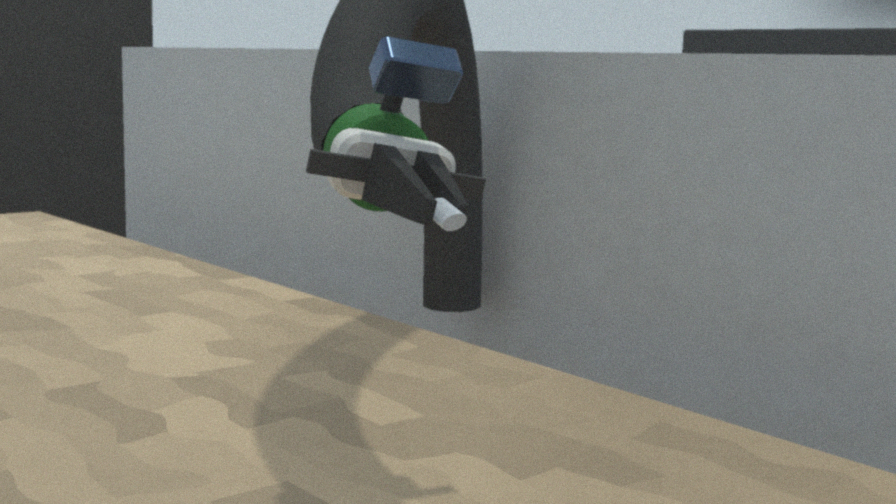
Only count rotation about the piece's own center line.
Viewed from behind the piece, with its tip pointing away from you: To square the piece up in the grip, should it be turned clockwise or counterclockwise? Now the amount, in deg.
counterclockwise, 30°
